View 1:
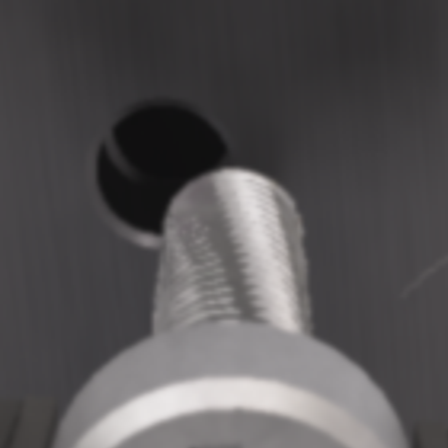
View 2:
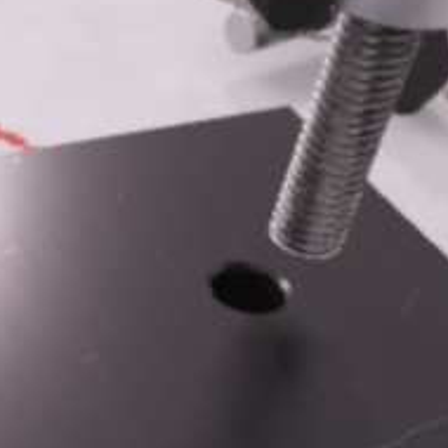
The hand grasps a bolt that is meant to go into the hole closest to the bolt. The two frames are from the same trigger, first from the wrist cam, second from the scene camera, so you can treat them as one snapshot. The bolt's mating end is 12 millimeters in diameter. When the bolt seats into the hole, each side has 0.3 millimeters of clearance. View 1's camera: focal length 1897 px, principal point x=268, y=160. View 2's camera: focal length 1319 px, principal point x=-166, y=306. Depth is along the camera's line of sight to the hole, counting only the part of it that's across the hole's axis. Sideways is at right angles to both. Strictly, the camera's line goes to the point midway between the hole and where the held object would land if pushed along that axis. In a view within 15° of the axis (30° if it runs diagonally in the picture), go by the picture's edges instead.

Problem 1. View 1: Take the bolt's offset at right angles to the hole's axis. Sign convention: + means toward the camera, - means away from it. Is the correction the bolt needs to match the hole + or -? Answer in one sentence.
The correction is +.
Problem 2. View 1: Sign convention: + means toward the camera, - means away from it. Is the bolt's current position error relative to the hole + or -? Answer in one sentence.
The error is -.
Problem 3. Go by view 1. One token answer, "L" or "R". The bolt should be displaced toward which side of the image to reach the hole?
L
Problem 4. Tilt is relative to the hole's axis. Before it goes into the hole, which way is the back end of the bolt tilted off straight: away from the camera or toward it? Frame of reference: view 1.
The back end is tilted 2.4° away from the camera.
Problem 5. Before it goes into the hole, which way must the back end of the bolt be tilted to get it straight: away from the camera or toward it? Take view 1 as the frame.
The back end must be tilted 2.4° toward the camera.
